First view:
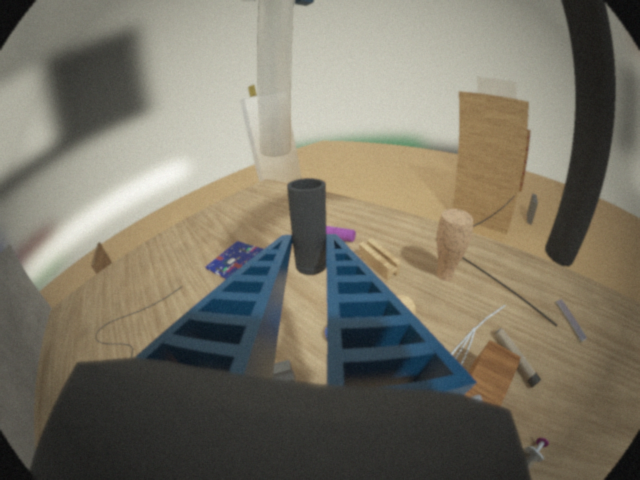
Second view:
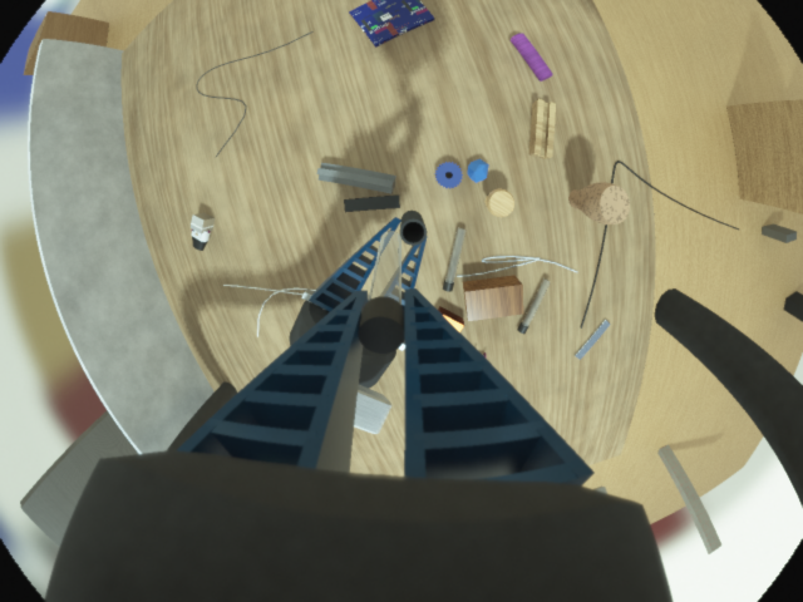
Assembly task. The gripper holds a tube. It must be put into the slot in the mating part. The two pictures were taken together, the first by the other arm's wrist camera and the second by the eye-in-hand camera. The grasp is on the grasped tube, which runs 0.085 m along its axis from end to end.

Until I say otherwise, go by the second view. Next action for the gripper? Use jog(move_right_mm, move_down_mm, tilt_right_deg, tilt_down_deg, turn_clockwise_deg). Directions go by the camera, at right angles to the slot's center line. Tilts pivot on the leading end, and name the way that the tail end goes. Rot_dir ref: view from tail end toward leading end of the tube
jog(12.6, -1.3, -1, -6, 0)
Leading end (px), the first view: (275, 152)
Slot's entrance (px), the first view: (306, 184)
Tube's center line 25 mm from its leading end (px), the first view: (274, 86)
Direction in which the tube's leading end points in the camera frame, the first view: [-0.04, 0.78, 0.62]
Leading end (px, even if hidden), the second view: (391, 240)
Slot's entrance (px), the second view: (413, 232)
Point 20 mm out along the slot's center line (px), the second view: (414, 239)
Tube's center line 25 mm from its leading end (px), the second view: (389, 257)
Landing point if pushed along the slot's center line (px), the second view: (392, 234)
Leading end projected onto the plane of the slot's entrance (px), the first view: (279, 191)
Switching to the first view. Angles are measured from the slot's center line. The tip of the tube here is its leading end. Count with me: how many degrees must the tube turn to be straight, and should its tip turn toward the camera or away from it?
6 degrees, toward the camera.
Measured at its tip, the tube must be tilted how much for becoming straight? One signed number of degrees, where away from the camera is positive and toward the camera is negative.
-6°
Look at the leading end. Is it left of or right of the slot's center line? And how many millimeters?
11.2 mm left
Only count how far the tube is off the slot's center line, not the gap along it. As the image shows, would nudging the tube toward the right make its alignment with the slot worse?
No
